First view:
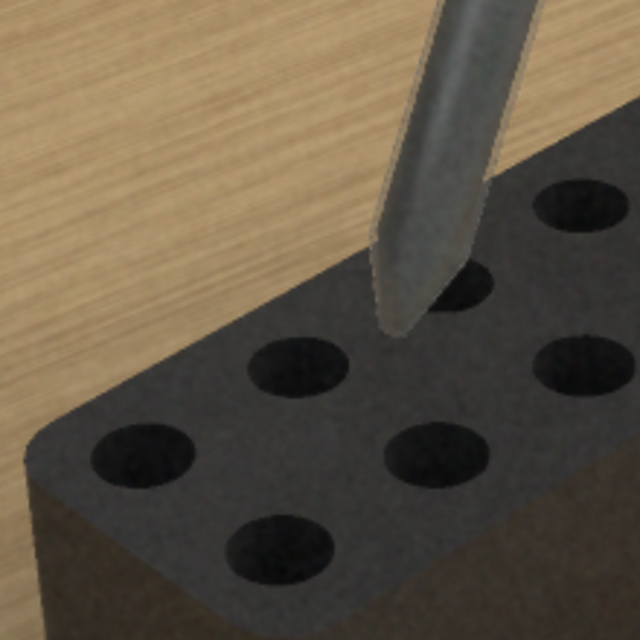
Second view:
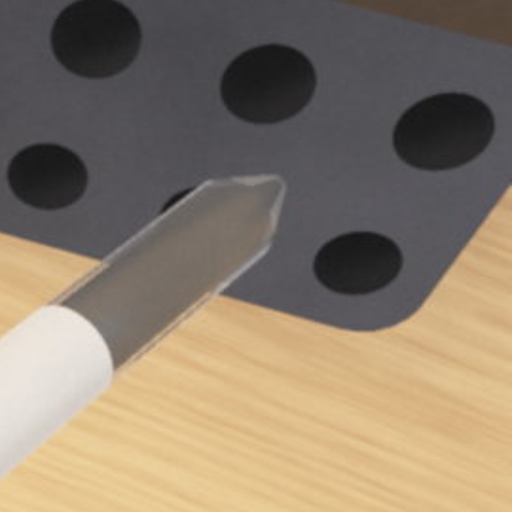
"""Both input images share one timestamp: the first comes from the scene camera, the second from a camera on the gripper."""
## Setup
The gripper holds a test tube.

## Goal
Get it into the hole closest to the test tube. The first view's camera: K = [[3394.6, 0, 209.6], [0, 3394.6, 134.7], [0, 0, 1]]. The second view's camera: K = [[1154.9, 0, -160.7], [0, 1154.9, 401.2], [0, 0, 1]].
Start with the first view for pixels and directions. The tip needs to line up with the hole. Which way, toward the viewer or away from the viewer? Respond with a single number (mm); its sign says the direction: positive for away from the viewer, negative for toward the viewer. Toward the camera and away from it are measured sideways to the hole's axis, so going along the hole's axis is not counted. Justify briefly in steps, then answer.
The first view: tip at (391, 333), hole at (436, 454)
The second view: tip at (275, 185), hole at (267, 85)
Let g be the gap along the axis, d the offset away from the first view's camera, and s the offset to the right in the first view
s ≈ -5.8 mm
In the first view it looks 17.6 mm out along the axis: 0.79 g + 0.62 d = 17.6
In the second view it looks 1.5 mm across the axis (right is positive): -0.9 d - 0.44 s = 1.5
Solving: g = 21.4 mm, d = 1.2 mm
Answer: -1.2
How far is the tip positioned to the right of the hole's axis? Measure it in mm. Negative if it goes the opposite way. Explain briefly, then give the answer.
Tip at (391, 333), hole at (436, 454)
Gap along the axis ≈ 21.4 mm
Pushed straight in, it lands at (396, 451)
Its miss has a component of 39.8 px to the left
Scale that way ≈ 6.83 px/mm
Offset = 39.8 / 6.83 = 5.8 mm
Answer: -5.8
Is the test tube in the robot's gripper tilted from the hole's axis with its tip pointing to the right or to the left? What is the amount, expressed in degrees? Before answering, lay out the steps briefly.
Tip at (391, 333)
30 mm back along its center line: (450, 134)
If it were straight, that would be at (383, 158)
The difference has a component of 69.2 px to the right
At about 7.13 px/mm, that's 69.2 / 7.13 = 9.7 mm
Its rear end leans asin(9.7 / 30) = 19° that way, so its tip points to the left
Answer: left, 19 degrees
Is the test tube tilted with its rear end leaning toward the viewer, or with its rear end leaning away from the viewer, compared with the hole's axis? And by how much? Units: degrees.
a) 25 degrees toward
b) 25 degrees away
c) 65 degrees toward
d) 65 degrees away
b
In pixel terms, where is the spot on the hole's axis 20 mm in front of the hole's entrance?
(432, 344)
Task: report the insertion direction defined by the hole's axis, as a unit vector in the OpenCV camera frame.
[0.07, 0.84, 0.54]
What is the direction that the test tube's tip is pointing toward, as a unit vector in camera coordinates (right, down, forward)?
[-0.28, 0.95, 0.15]
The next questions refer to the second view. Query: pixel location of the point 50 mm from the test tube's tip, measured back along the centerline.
(88, 335)
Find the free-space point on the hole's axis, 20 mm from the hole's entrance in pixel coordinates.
(266, 151)
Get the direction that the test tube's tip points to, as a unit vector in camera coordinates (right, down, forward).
[0.71, -0.52, 0.47]
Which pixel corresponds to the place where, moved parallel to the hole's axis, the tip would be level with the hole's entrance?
(275, 113)
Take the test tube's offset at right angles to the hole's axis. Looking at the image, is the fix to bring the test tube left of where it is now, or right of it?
The fix is to bring it left.
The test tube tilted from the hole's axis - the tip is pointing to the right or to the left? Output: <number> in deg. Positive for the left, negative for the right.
-30
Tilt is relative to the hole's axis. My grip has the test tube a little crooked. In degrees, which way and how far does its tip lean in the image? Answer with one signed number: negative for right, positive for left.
-30°
